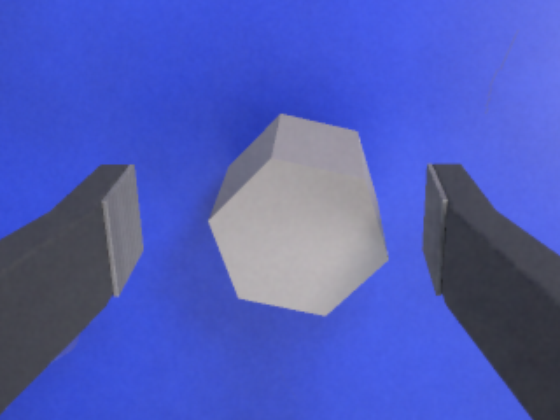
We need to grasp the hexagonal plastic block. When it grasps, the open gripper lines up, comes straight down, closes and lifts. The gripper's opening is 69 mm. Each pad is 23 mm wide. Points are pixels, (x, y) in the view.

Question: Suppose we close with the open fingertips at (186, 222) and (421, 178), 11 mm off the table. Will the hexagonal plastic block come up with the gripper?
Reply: Yes.
